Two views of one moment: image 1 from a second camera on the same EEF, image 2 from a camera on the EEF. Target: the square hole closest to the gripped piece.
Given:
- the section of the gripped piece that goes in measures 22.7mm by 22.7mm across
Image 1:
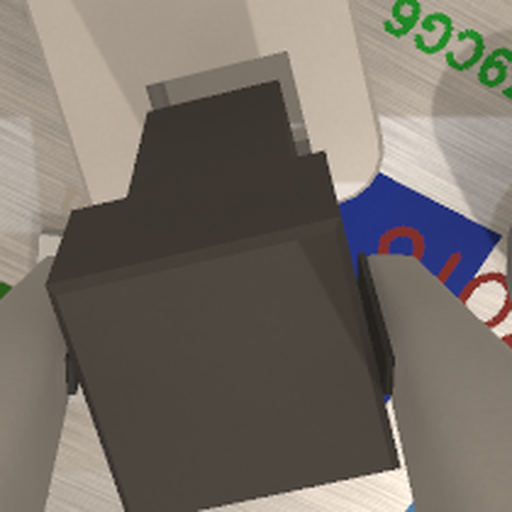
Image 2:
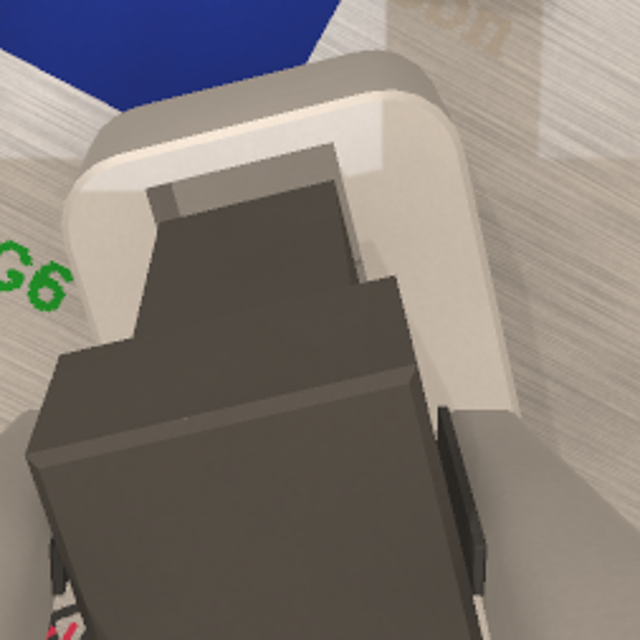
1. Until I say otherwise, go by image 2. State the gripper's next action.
It's lined up and straight, so push it straight in.
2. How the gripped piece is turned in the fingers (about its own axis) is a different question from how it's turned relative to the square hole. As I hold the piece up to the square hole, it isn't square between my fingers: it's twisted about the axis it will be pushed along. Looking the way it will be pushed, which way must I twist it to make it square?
Clockwise
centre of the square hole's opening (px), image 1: [234, 135]
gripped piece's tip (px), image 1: [229, 157]
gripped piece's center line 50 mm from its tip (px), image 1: [229, 293]
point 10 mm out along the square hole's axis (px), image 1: [234, 154]
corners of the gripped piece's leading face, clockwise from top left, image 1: [147, 111], [278, 79], [309, 201], [182, 231]
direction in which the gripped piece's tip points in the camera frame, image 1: [0.00, -0.35, 0.94]
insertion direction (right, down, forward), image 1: [0.00, -0.35, 0.94]
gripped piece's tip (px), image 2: [268, 283]
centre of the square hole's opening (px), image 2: [262, 254]
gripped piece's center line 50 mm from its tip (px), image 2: [268, 465]
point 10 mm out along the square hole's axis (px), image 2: [262, 279]
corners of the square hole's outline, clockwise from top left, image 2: [144, 188], [333, 141], [376, 318], [196, 361]
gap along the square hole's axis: 11.3 mm
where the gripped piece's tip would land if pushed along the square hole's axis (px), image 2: [268, 254]
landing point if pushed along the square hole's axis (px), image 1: [229, 135]
